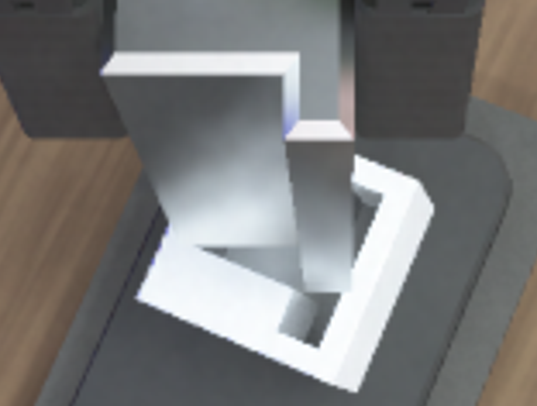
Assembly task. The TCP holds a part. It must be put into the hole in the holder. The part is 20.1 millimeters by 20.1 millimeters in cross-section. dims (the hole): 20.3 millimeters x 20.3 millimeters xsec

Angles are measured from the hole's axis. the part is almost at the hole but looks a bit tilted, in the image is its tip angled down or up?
its tip is angled down.

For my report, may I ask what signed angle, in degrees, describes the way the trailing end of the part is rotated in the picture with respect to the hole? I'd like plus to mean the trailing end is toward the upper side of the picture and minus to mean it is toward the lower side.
+5°

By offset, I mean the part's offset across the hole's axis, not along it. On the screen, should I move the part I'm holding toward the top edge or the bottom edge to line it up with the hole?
bottom

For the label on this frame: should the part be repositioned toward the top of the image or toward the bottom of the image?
Bottom

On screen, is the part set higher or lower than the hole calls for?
higher

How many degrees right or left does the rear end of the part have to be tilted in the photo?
8° left.

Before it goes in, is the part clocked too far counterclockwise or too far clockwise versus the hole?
counterclockwise

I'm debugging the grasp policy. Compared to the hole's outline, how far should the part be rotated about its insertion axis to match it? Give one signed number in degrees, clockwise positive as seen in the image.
24°

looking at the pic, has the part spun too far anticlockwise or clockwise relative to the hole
anticlockwise
